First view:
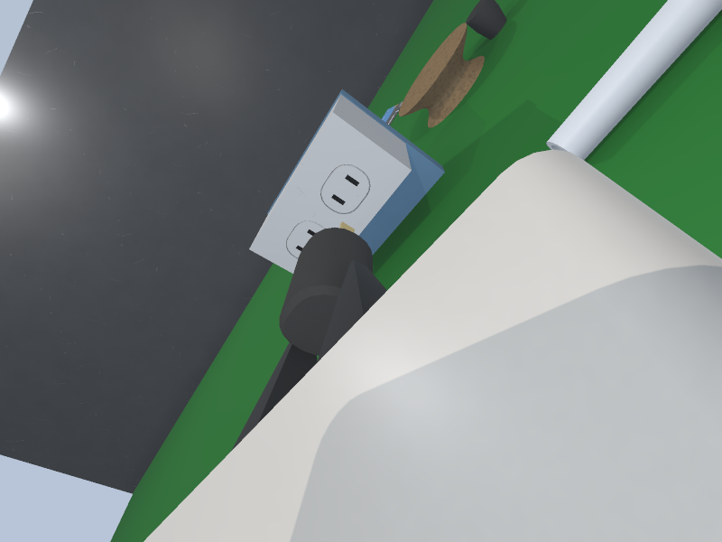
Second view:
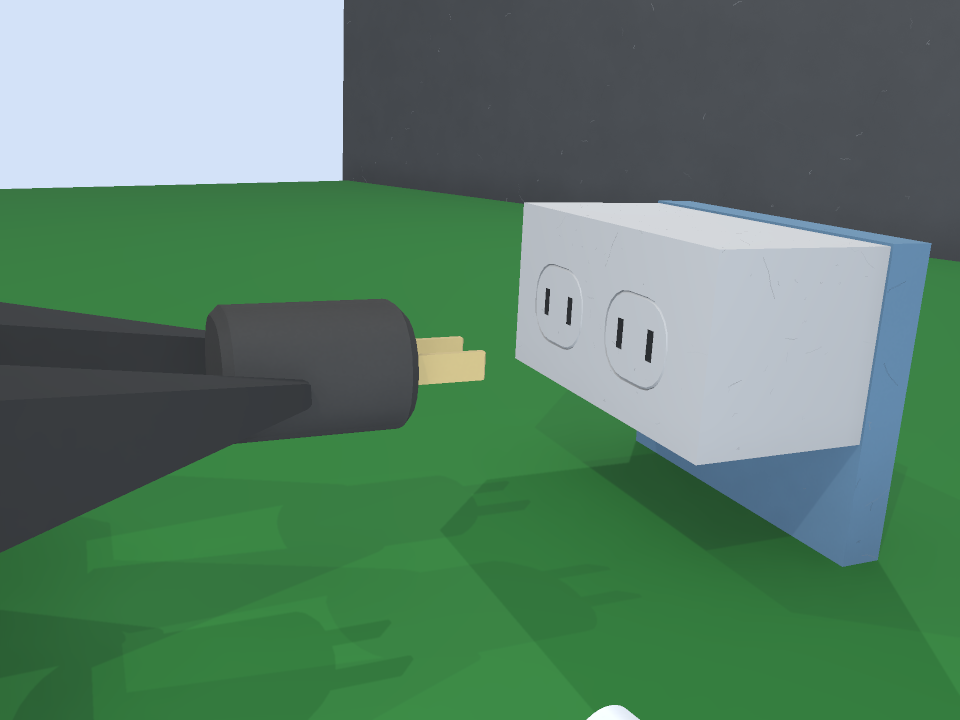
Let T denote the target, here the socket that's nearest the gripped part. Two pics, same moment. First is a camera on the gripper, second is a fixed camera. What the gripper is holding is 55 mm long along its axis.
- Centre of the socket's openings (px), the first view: (345, 190)
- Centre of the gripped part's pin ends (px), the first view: (339, 236)
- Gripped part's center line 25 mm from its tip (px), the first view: (333, 270)
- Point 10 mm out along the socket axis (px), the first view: (343, 198)
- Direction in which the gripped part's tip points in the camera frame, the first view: [0.04, -0.58, 0.81]
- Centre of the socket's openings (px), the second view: (634, 339)
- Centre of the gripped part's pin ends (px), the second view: (473, 357)
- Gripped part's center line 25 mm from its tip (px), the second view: (363, 364)
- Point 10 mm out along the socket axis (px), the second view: (596, 341)
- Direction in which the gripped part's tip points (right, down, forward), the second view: [0.92, -0.06, 0.39]
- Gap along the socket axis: 38.6 mm
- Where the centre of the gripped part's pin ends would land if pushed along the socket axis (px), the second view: (623, 347)
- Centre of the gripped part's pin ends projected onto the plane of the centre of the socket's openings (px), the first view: (345, 199)

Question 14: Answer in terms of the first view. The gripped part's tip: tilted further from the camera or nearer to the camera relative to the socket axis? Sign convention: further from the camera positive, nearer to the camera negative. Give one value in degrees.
0

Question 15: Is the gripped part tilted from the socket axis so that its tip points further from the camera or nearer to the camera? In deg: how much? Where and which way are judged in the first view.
0°

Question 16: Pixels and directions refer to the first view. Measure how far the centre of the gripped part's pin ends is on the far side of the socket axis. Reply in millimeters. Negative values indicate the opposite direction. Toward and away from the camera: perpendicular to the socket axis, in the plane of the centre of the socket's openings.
4.9

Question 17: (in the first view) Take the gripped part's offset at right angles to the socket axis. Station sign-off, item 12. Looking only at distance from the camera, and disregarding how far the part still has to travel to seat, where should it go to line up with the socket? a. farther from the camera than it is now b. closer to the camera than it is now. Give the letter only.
b

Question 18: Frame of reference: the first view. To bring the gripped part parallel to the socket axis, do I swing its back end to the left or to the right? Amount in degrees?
0°
